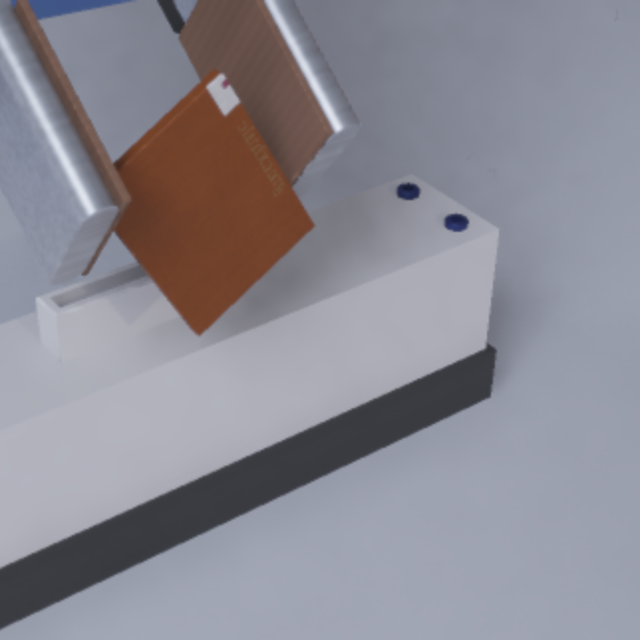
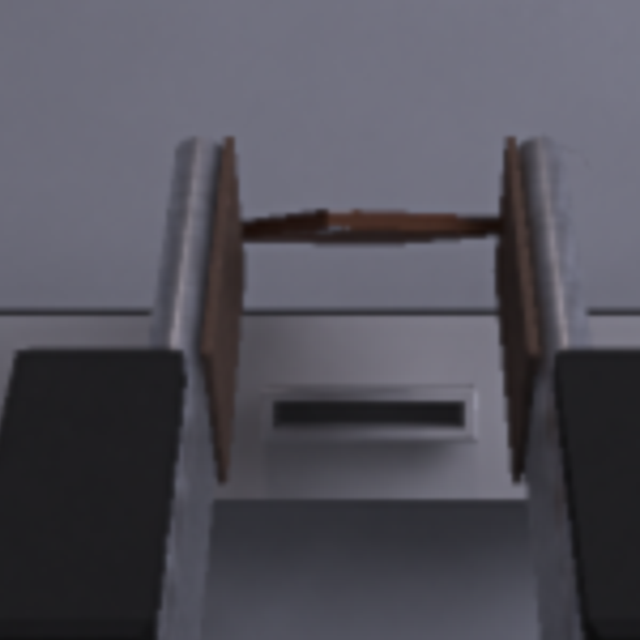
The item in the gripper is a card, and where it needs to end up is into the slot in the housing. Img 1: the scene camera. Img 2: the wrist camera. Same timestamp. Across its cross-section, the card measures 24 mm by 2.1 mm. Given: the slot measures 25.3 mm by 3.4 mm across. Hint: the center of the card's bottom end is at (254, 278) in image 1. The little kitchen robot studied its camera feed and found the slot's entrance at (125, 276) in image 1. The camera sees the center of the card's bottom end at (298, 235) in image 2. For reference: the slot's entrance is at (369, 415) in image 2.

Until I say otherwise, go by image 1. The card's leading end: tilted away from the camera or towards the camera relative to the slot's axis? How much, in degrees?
away, 15 degrees
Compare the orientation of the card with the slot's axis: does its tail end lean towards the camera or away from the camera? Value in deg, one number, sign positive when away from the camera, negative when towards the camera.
-15
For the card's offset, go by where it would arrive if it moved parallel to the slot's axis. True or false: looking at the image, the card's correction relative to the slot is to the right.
False
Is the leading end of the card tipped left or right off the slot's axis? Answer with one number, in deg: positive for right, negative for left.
25
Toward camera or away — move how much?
14.9 mm away from the camera.
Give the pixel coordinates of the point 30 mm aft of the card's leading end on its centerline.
(159, 142)
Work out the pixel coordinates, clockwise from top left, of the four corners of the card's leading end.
(192, 331), (307, 220), (315, 226), (199, 337)
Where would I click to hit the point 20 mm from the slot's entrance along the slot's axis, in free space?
(115, 164)
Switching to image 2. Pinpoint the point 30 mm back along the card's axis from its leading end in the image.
(416, 223)
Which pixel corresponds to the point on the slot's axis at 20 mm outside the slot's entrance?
(369, 424)
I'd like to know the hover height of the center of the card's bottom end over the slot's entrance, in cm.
0.84 cm
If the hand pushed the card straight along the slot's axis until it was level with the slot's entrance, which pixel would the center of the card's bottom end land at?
(301, 240)
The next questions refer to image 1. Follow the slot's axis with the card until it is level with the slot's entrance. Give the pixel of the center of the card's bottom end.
(254, 325)
